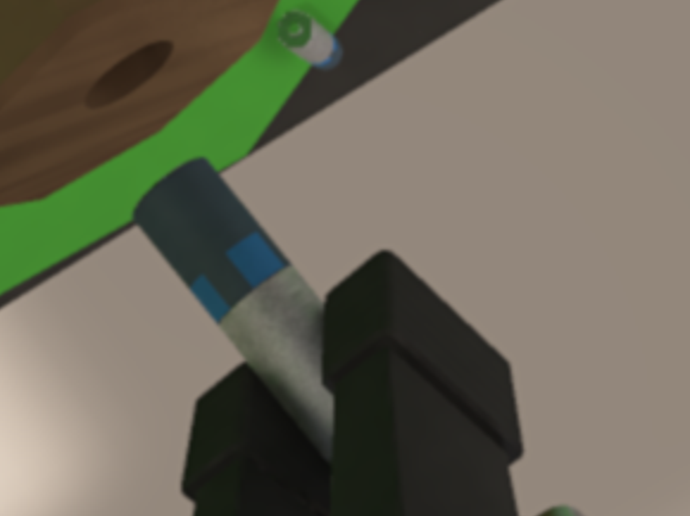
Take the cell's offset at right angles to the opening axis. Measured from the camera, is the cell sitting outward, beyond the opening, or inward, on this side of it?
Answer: Outward
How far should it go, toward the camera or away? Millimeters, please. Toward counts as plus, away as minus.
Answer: +2.9 mm
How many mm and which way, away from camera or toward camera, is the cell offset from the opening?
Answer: 2.9 mm away from the camera.
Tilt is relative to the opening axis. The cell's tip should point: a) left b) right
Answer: b
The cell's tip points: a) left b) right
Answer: a
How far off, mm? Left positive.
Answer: 3.6 mm
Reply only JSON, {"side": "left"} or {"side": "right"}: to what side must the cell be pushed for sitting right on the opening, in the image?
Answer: {"side": "right"}
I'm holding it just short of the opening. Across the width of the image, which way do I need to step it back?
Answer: To the right.
